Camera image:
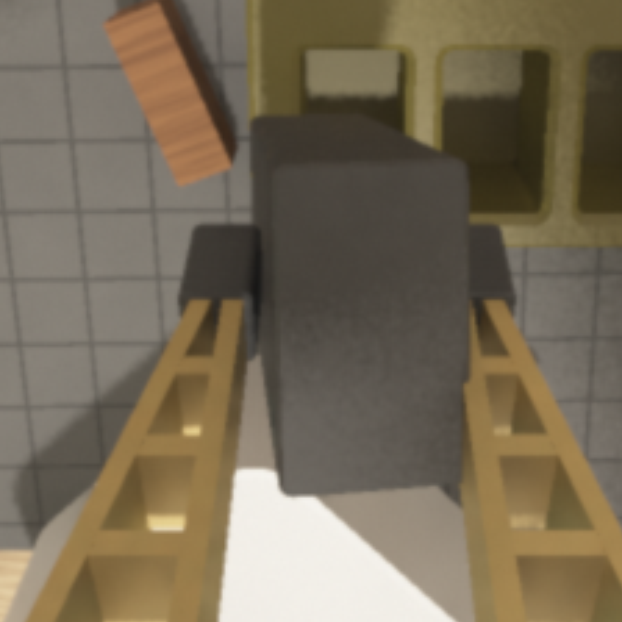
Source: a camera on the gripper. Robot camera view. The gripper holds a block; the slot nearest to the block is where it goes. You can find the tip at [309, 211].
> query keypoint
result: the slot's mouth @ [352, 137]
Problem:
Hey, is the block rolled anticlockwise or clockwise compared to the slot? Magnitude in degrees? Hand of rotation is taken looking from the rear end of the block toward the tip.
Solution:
0 deg

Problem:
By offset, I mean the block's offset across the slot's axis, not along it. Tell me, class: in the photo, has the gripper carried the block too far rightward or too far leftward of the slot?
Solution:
It has carried it too far leftward.

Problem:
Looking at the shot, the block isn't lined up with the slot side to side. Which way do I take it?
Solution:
Right

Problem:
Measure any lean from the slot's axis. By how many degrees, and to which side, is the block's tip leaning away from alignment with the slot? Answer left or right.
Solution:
7 degrees, left

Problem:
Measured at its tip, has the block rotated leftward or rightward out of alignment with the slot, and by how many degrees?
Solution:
Leftward, 7°

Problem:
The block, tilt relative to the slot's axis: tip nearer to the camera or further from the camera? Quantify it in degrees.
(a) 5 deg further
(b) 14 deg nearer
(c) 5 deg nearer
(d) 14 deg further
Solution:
d

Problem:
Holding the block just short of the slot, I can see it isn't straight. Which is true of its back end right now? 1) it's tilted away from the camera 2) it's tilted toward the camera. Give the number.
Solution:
2

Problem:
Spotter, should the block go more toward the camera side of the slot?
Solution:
Yes

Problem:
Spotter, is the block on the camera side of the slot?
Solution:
No
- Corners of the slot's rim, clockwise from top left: [298, 52], [407, 52], [404, 218], [301, 218]
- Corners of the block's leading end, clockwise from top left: [252, 118], [362, 115], [365, 302], [256, 308]
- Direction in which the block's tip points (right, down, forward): [-0.14, -0.03, 0.99]
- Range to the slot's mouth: 20.7 cm
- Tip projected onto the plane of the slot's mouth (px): [314, 157]
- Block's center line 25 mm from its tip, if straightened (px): [303, 273]
